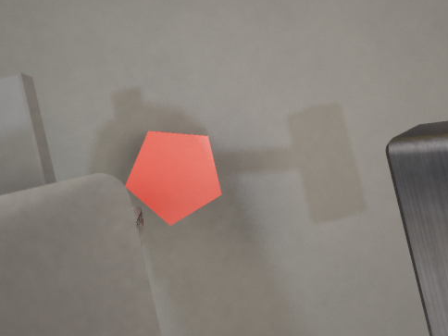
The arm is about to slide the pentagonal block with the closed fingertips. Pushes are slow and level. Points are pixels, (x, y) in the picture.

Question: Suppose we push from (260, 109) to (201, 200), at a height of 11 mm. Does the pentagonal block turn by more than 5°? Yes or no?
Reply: Yes
